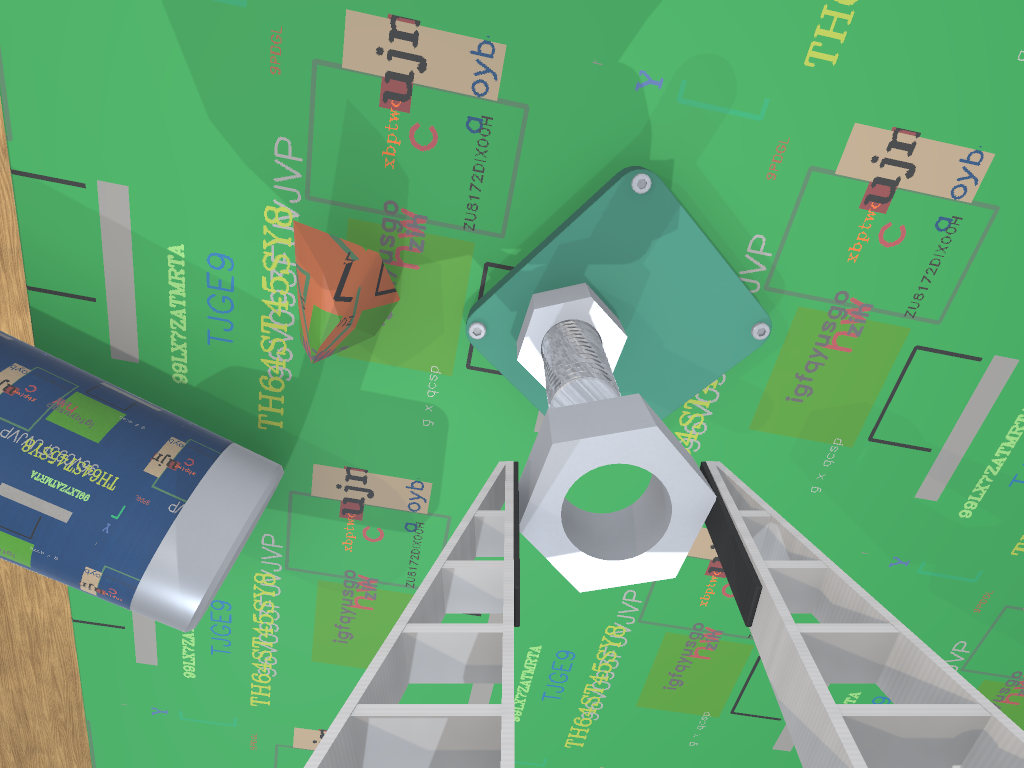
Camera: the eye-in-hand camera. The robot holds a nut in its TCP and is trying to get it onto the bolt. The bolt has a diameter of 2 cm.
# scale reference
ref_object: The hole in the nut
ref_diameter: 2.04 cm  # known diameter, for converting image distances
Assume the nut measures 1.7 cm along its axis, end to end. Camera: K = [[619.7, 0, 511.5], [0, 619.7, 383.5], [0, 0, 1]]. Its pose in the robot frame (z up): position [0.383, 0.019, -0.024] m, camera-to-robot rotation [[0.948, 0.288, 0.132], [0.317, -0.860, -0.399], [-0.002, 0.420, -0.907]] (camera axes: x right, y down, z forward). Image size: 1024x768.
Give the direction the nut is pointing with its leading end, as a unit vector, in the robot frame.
[0.03, -0.09, -1.00]
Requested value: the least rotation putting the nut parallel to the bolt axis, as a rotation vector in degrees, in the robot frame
[5, 2, 0]
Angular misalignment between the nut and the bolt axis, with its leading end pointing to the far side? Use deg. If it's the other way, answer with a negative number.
5
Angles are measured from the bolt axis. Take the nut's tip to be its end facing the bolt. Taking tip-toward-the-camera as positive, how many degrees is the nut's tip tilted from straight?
-5 degrees
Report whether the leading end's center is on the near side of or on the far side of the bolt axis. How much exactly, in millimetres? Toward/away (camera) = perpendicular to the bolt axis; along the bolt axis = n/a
near side, 4.0 mm
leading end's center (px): (603, 470)
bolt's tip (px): (586, 410)
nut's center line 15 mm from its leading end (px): (614, 507)
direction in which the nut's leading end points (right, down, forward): [0.00, -0.33, 0.94]
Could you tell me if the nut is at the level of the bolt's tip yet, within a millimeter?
no
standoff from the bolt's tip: 35.2 mm
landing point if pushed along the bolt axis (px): (585, 397)
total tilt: 6°
